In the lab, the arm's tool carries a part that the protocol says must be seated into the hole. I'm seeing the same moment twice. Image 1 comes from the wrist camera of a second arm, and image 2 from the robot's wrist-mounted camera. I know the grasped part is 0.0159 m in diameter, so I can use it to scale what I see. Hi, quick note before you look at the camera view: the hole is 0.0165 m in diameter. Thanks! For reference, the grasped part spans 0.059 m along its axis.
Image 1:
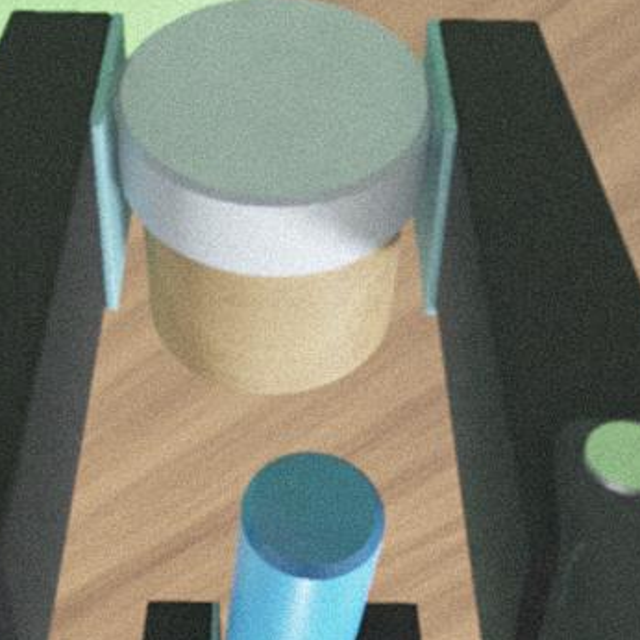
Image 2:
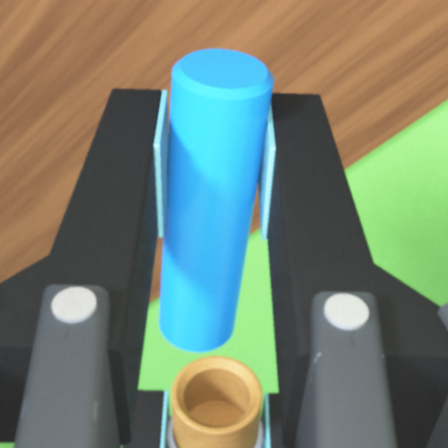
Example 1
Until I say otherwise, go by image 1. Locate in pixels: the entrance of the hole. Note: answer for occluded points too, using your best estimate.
(271, 299)
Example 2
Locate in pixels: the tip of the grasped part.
(314, 508)
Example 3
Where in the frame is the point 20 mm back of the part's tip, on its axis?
(297, 594)
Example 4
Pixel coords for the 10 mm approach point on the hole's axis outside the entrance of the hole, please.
(270, 365)
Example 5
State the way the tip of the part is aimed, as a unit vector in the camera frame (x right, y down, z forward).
[0.10, -0.67, -0.74]
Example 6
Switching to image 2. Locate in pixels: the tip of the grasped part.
(196, 325)
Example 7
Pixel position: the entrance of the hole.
(216, 391)
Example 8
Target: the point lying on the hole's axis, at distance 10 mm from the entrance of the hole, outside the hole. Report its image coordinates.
(218, 366)
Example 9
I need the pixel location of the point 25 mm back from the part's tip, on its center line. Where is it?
(206, 236)
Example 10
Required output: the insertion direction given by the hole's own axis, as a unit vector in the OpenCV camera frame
[-0.03, 0.77, 0.64]
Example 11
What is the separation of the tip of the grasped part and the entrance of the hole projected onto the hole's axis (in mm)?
29 mm
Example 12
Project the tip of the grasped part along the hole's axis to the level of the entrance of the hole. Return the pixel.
(196, 406)
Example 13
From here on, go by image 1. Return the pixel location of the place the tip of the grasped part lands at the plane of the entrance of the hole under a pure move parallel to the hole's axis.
(325, 335)
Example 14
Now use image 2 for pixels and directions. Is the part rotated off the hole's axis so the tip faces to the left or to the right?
left
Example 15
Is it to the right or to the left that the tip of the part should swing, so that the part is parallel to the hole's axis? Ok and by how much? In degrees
right, 3.8°
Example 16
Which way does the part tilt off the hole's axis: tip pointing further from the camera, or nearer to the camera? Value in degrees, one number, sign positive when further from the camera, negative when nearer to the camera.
-1.2
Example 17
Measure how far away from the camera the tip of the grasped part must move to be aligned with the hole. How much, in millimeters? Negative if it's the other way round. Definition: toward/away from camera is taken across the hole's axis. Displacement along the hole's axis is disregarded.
4
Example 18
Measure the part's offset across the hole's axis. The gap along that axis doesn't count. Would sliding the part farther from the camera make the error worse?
No
